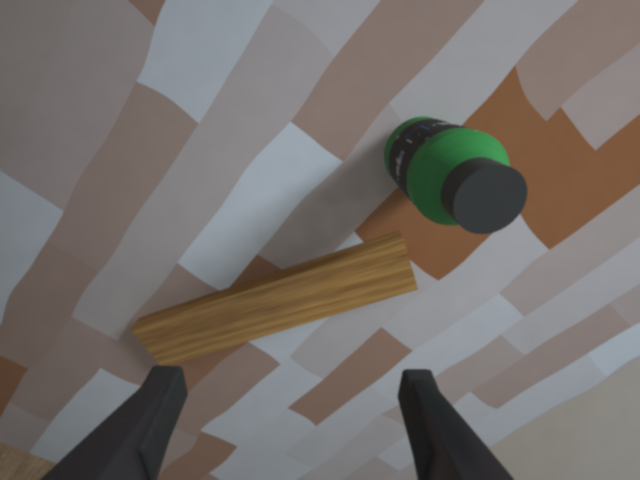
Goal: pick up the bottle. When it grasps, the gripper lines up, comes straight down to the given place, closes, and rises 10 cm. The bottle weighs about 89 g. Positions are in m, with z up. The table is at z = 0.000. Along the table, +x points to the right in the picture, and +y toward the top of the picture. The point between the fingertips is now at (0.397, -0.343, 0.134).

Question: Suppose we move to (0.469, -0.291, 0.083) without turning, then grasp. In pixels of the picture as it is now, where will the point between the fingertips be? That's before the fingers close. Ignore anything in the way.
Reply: (469, 188)

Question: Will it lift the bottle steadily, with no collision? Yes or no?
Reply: Yes
